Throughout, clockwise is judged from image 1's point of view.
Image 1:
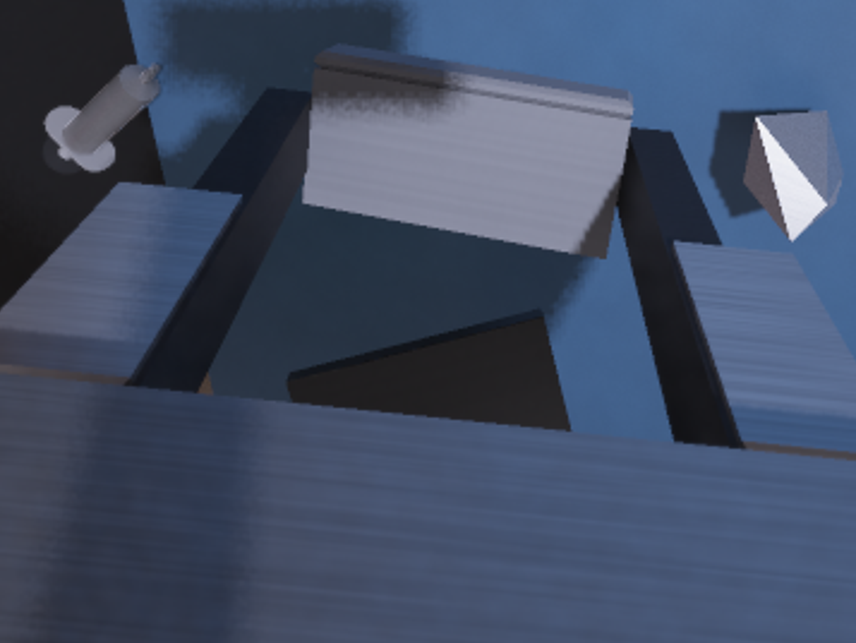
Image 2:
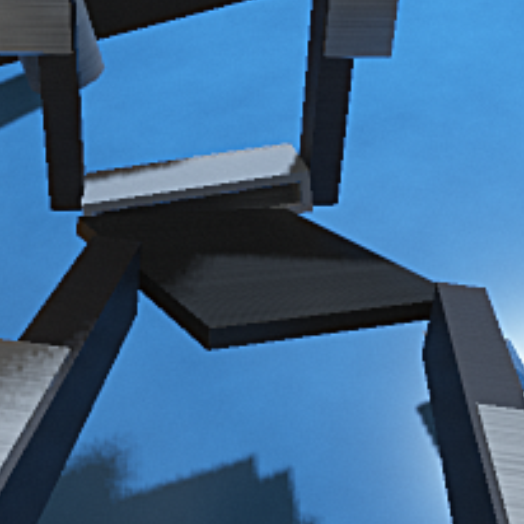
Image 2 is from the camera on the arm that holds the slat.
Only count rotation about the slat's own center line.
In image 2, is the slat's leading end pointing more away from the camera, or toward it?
Away
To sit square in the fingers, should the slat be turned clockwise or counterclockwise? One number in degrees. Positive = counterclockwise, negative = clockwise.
2.1
